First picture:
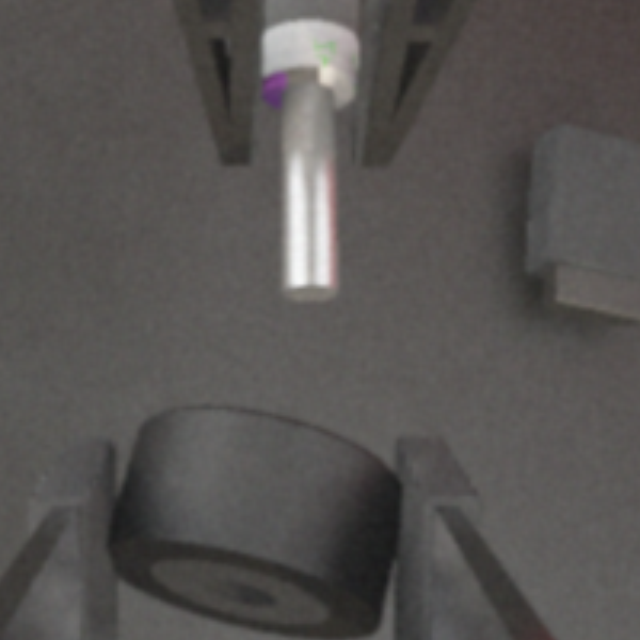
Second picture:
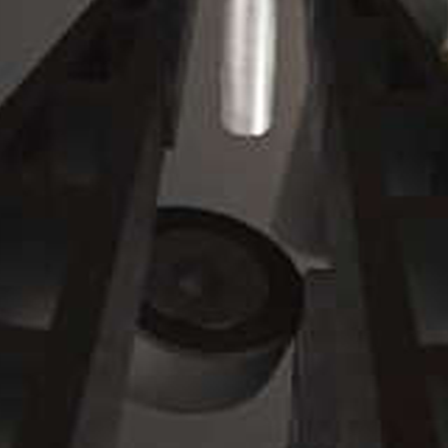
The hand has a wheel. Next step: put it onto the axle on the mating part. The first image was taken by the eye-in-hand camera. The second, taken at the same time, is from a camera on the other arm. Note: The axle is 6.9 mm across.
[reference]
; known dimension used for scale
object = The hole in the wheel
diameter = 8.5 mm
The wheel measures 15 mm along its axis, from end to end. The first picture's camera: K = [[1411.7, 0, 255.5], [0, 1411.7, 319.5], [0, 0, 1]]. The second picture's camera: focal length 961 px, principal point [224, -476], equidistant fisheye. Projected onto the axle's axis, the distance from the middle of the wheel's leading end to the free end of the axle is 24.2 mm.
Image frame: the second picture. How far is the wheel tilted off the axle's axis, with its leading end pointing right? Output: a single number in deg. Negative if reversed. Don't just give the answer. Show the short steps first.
Leading end at [201, 275]
10 mm back along its center line: [184, 314]
If it were straight, that would be at [202, 310]
The difference has a component of 17.0 px left
At about 6.87 px/mm, that's 17.0 / 6.87 = 2.5 mm
Its rear end leans asin(2.5 / 10) = 14° that way, so its leading end points right
Answer: 14

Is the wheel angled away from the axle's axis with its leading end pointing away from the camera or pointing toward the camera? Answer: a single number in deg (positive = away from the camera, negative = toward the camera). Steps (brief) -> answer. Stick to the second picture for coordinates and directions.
Leading end at [201, 275]
10 mm back along its center line: [184, 314]
If it were straight, that would be at [202, 310]
The difference has a component of 6.6 px toward the camera
At about 5.17 px/mm, that's 6.6 / 5.17 = 1.3 mm
Its rear end leans asin(1.3 / 10) = 7° that way, so its leading end points away from the camera
Answer: 7

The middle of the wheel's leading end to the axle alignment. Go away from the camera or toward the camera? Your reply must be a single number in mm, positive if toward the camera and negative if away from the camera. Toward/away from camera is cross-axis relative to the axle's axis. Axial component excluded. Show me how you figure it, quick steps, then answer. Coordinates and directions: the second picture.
The second picture: leading end at [201, 275], axle at [246, 117]
The first picture: leading end at [272, 463], axle at [310, 292]
Let g be the gap along the axis, d the offset away from the second picture's camera, and s the offset to the right in the second picture
s ≈ -5.7 mm
In the second picture it looks 24.6 mm out along the axis: 0.7 g - 0.72 d - 0.02 s = 24.6
In the first picture it looks 19.4 mm out along the axis: 0.95 g + 0.32 d + 0.03 s = 19.4
Solving: g = 24.1 mm, d = -10.5 mm
Answer: -10.5
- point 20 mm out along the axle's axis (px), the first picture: [312, 447]
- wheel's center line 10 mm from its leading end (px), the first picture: [251, 546]
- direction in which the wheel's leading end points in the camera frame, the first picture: [0.24, -0.87, 0.42]
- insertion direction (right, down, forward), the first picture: [0.00, -0.95, 0.30]
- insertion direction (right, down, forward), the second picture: [0.01, -0.98, -0.18]
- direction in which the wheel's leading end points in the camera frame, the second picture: [0.26, -0.96, -0.05]
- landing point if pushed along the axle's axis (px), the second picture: [201, 173]
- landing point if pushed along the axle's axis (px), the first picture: [271, 263]

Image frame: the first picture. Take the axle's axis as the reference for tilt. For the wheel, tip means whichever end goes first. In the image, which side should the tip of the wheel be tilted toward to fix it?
Left

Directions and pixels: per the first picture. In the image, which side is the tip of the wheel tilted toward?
Right

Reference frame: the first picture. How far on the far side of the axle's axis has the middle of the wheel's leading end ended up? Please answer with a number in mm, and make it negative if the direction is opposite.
-11.1

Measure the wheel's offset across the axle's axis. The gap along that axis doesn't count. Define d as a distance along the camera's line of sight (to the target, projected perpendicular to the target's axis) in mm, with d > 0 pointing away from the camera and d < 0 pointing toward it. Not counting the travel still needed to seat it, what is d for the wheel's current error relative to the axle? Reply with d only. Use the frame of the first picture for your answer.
-11.1

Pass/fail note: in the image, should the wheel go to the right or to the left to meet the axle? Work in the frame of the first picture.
To the right

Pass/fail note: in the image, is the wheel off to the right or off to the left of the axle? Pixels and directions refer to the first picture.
Off to the left
